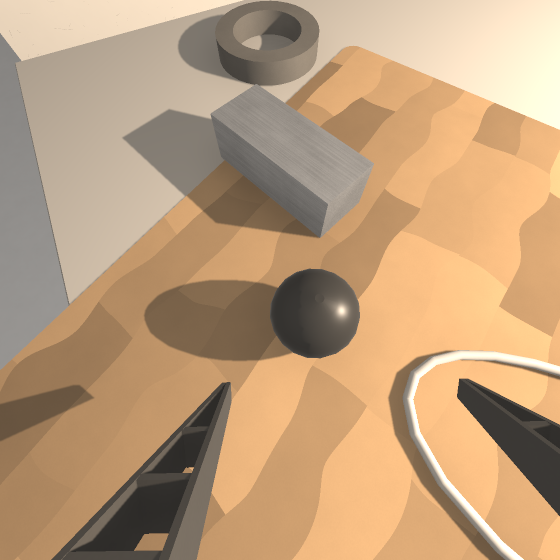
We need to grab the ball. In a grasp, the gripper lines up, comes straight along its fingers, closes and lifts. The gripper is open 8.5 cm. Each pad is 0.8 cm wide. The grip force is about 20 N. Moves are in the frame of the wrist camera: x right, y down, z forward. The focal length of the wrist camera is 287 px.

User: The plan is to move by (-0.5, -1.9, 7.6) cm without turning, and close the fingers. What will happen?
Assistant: It's held firmly, and lifts cleanly.

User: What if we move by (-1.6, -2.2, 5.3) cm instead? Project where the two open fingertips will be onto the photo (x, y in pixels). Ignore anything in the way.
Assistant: (218, 314) and (370, 312)

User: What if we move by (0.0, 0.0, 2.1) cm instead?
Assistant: (239, 373) and (428, 370)
